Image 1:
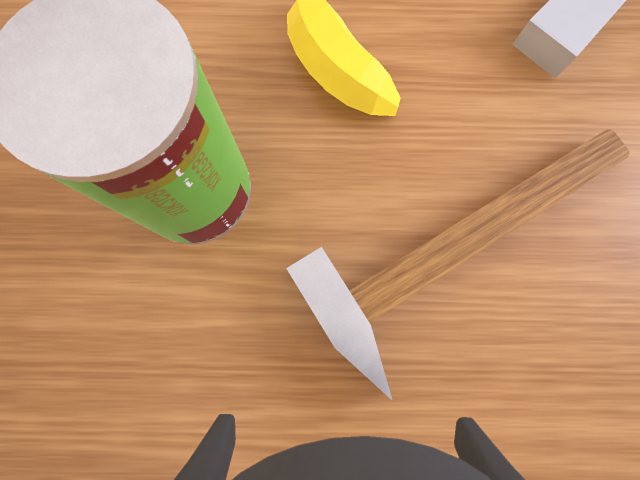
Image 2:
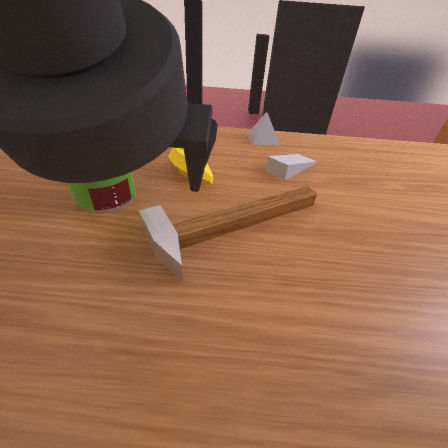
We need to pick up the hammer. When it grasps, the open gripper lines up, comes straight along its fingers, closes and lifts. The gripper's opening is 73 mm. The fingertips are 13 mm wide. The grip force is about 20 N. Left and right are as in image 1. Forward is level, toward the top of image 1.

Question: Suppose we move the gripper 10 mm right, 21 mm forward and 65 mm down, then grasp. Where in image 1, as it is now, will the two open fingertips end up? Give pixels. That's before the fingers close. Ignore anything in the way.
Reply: (282, 349) and (432, 352)

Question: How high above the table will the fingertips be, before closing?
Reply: 28 mm

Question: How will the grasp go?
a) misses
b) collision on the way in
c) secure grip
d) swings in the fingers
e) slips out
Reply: a

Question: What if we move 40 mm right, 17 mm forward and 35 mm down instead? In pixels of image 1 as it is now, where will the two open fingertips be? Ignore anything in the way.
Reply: (349, 364) and (523, 367)

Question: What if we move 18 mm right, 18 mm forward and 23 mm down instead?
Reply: (293, 365) and (479, 368)
